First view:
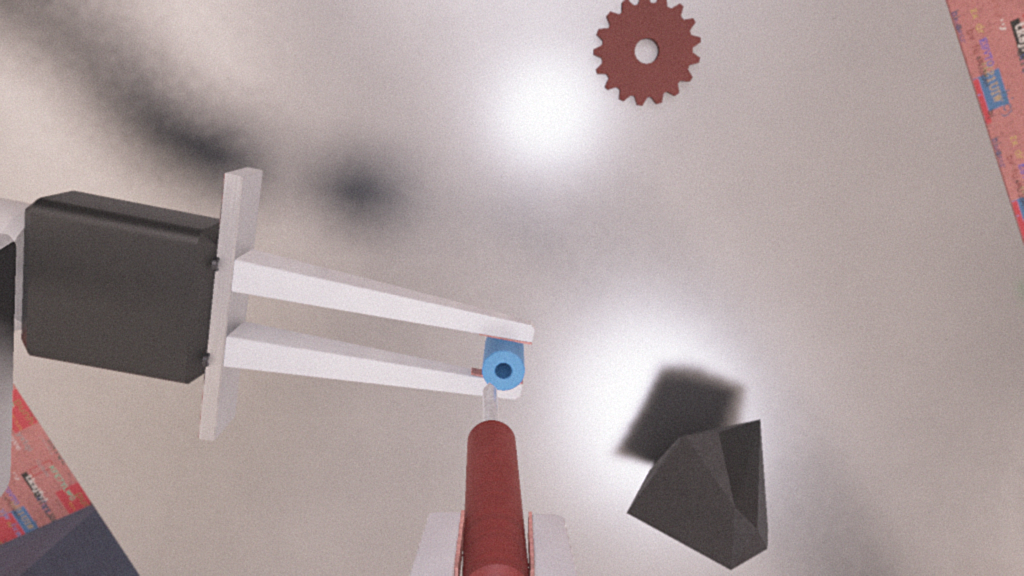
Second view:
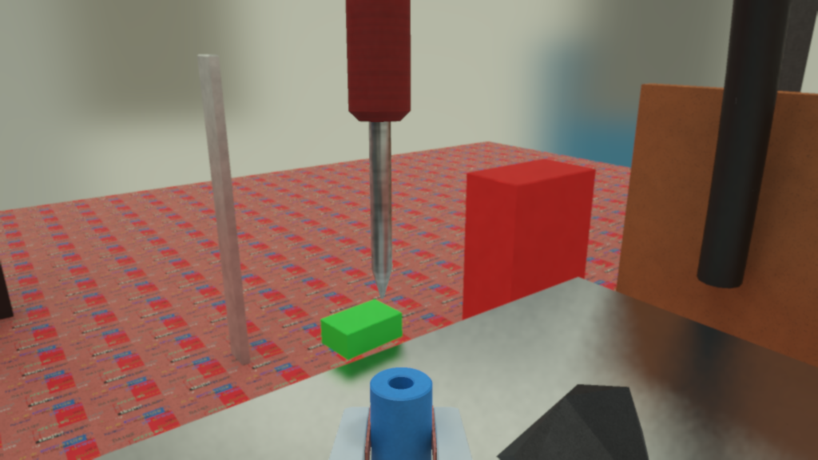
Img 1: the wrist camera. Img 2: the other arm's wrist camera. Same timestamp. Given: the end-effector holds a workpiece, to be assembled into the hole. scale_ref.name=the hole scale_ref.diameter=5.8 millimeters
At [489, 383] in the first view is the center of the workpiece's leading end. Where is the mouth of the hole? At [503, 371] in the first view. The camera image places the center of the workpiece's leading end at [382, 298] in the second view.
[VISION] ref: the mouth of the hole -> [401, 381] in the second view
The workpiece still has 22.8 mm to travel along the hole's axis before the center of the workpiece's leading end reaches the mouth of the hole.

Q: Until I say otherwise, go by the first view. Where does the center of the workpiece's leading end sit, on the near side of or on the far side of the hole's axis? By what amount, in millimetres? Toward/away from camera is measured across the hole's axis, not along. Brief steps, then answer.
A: The first view: tip at [489, 383], hole at [503, 371]
The second view: tip at [382, 298], hole at [401, 381]
Let g be the gap along the axis, d the offset away from the first view's camera, and s the offset to the right in the first view
s ≈ -4.2 mm
In the first view it looks 3.8 mm out along the axis: 0.36 g + 0.93 d + 0.02 s = 3.8
In the second view it looks 17.3 mm out along the axis: 0.86 g + 0.07 d + 0.5 s = 17.3
Solving: g = 22.9 mm, d = -4.7 mm
Answer: Near side, 4.7 mm
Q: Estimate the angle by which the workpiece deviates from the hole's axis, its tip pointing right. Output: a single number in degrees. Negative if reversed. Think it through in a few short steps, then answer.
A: Tip at [489, 383]
50 mm back along its center line: [492, 463]
If it were straight, that would be at [483, 462]
The difference has a component of 8.8 px right
At about 4.18 px/mm, that's 8.8 / 4.18 = 2.1 mm
Its back end leans asin(2.1 / 50) = 2° that way, so its tip points left
Answer: -2
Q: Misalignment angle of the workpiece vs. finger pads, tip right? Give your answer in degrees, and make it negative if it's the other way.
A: -2
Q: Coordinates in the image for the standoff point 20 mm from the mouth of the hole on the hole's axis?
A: [502, 394]
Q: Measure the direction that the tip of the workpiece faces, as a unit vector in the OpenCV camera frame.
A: [-0.04, -0.26, 0.96]
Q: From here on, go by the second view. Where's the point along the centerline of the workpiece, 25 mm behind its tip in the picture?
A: [380, 181]
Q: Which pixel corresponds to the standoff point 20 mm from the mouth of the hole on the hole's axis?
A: [400, 301]
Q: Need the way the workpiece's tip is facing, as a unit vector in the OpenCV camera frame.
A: [0.00, 0.97, 0.23]
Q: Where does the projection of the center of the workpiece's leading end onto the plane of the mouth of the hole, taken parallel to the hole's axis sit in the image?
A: [383, 393]
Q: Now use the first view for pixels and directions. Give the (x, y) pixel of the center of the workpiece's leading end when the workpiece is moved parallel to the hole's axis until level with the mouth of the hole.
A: [491, 357]
